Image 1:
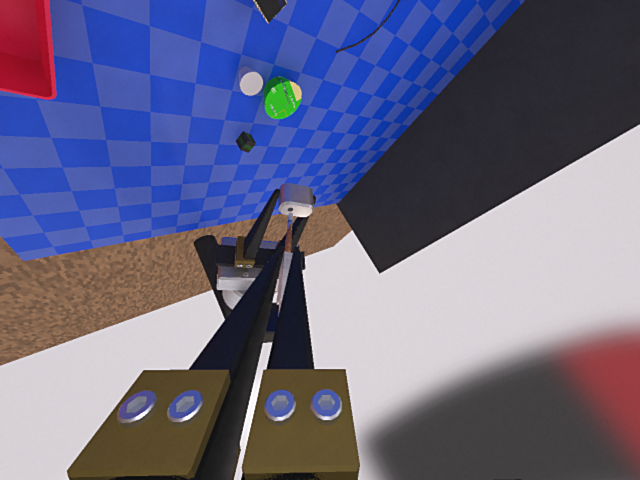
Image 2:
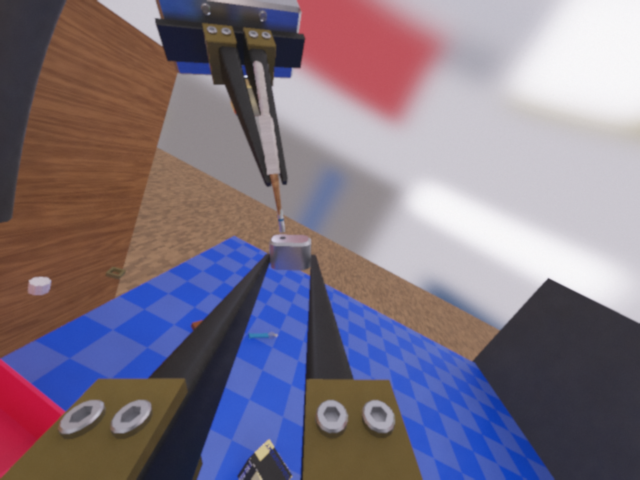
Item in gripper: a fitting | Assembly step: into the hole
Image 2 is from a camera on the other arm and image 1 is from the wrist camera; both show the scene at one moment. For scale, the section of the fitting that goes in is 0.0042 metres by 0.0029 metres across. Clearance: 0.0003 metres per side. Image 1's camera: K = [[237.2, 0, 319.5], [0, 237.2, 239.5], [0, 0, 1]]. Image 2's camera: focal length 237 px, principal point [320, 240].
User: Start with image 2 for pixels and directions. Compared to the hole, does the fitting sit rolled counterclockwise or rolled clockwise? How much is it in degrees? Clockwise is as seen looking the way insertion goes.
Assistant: Can't tell exactly from this view: somewhere between 49° clockwise and 13° counterclockwise. I'd look again from closer, or from another side.

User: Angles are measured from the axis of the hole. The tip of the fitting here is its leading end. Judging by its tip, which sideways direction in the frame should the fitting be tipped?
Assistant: Left

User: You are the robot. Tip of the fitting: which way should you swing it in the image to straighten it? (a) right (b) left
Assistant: b

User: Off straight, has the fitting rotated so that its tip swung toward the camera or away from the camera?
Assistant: Toward the camera

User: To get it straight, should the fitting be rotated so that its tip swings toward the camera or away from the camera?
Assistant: Away from the camera

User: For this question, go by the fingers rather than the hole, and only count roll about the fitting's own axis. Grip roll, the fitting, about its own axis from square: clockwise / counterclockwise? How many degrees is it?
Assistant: Unclear from this view: somewhere between 70° clockwise and 8° clockwise. A closer look or another angle would help.
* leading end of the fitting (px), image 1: [290, 214]
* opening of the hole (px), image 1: [290, 209]
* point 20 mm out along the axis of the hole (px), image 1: [291, 236]
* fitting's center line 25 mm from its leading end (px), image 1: [288, 246]
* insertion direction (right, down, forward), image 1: [-0.08, -0.90, 0.42]
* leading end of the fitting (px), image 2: [282, 231]
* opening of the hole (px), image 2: [282, 237]
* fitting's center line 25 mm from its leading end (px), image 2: [275, 186]
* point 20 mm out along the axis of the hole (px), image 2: [281, 203]
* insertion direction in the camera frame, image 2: [-0.03, 0.93, 0.36]
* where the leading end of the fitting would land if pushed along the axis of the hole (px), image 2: [282, 237]
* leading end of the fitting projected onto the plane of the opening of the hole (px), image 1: [290, 209]
